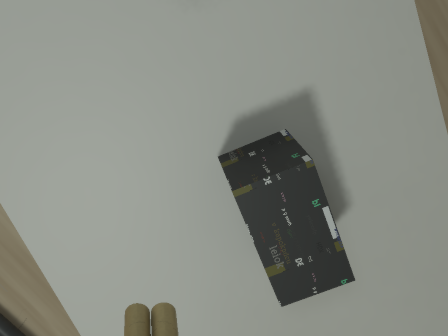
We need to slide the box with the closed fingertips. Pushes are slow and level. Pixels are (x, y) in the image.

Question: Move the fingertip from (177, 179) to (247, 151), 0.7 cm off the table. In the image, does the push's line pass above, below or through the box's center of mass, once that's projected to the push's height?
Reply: Above it

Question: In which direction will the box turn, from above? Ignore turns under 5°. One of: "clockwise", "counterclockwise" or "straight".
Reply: clockwise
